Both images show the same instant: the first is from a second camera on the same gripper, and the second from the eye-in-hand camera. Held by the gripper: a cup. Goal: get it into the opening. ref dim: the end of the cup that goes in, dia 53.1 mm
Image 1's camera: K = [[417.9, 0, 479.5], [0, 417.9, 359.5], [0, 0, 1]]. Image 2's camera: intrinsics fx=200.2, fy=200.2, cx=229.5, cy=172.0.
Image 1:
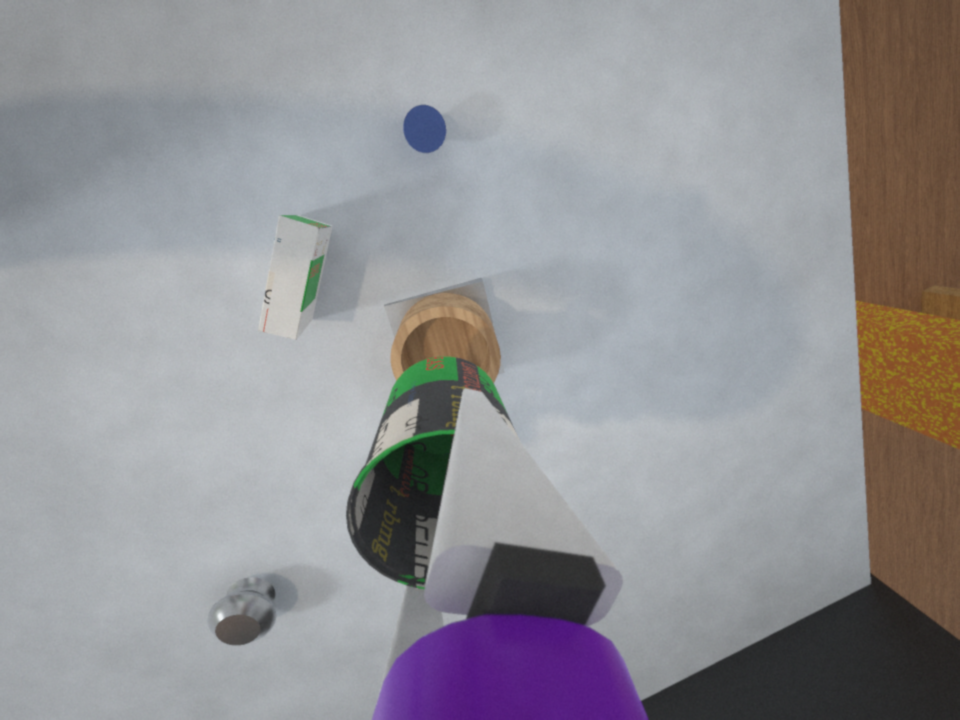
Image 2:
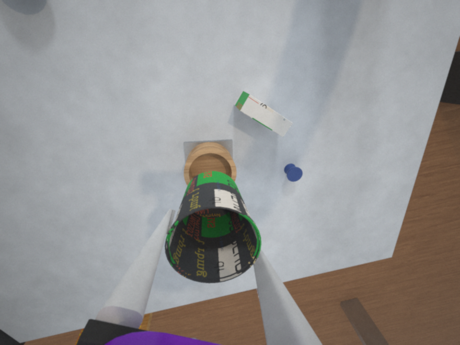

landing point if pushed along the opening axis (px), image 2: (210, 173)
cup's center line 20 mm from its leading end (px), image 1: (445, 429)
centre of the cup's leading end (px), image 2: (212, 195)
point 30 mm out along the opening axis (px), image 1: (445, 379)
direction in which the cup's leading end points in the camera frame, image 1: [-0.10, -0.37, 0.93]
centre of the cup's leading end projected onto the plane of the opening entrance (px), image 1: (446, 360)
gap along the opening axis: 0.064 m
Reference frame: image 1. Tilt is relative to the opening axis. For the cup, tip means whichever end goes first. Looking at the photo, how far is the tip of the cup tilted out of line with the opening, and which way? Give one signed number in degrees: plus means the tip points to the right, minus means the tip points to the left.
-2°
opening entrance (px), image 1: (446, 360)
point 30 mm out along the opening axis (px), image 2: (211, 182)
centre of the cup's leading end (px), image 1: (444, 408)
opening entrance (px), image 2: (210, 174)
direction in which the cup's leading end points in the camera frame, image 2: [-0.10, -0.37, 0.93]
